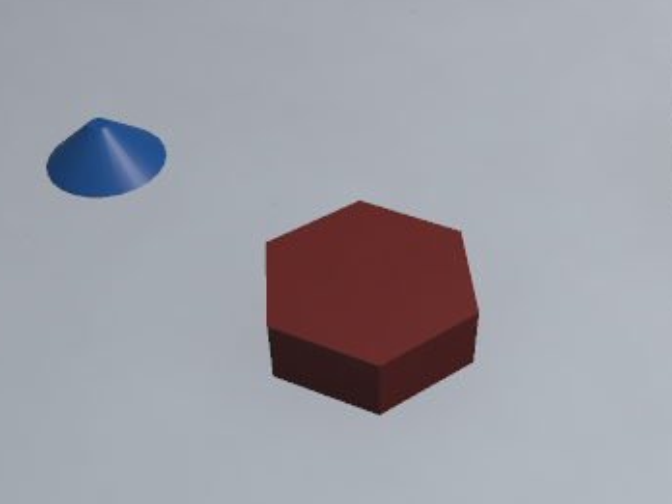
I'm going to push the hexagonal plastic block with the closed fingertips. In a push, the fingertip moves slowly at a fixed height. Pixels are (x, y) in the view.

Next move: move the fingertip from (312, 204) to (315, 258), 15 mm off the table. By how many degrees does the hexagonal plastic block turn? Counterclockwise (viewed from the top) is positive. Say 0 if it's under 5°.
14

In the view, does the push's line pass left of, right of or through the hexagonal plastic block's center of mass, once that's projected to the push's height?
Left of it

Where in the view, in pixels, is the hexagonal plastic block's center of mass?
(369, 302)
